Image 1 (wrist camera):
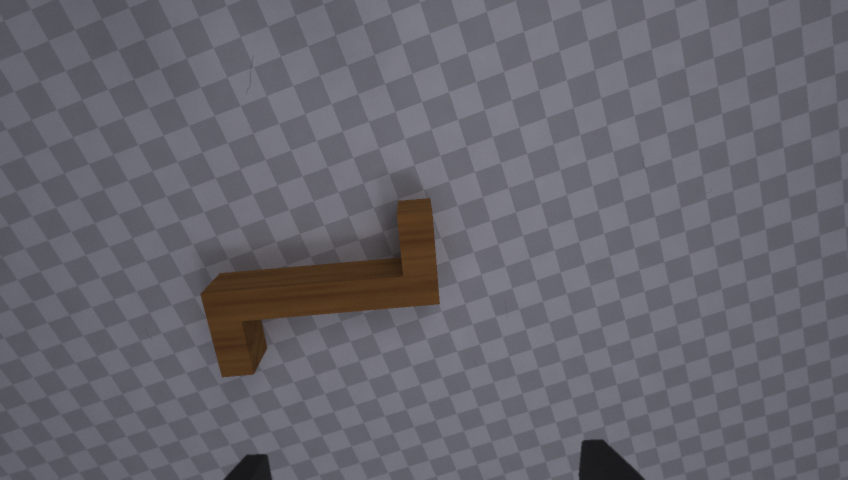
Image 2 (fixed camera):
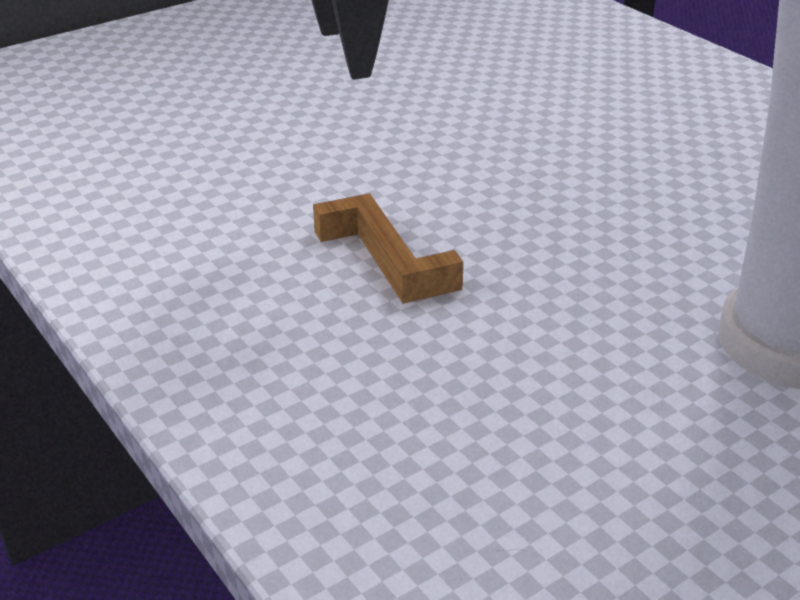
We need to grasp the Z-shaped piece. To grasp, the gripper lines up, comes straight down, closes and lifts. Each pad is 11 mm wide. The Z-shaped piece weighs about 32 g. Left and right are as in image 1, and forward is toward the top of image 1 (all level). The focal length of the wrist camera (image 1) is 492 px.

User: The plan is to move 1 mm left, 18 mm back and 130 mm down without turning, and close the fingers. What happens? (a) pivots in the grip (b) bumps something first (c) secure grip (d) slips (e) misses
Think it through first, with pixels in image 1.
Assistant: Open fingertips: (345, 290) and (485, 285)
Their height above the table: 3 mm
Way in: a finger hits the Z-shaped piece at (340, 312).
Answer: b

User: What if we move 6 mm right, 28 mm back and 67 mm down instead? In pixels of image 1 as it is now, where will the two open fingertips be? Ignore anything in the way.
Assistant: (345, 388) and (529, 380)

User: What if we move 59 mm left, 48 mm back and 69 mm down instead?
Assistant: (175, 435) and (353, 427)
